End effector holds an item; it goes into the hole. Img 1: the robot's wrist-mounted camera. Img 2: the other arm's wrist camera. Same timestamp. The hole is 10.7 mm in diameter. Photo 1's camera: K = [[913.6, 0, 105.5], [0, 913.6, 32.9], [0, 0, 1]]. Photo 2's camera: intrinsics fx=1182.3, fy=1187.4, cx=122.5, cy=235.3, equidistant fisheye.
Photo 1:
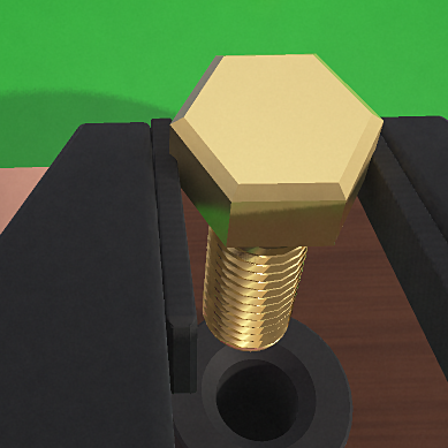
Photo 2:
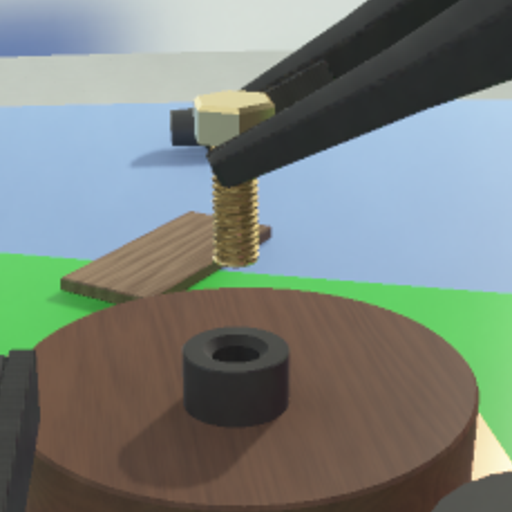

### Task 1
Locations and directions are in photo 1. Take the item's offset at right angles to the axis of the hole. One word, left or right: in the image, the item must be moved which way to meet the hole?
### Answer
right
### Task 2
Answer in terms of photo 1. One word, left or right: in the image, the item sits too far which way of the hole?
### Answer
left
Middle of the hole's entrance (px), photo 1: x=258, y=392
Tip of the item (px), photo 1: x=245, y=311
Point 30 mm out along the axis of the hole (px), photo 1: x=282, y=277
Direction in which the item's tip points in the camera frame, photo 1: [0.03, 0.69, 0.72]
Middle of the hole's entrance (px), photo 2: x=235, y=348
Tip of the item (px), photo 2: x=236, y=259
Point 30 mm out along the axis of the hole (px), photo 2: x=234, y=219
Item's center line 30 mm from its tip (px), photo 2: x=233, y=122
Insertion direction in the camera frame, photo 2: [0.04, 0.94, 0.34]
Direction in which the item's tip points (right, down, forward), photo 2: [0.04, 0.94, 0.34]
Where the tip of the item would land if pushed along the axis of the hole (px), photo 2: x=236, y=354
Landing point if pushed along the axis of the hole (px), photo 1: x=232, y=392
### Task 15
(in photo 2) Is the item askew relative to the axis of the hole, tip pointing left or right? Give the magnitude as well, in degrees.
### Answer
0°
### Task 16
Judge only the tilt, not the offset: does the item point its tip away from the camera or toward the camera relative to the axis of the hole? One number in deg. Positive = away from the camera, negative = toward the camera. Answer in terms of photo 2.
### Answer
0
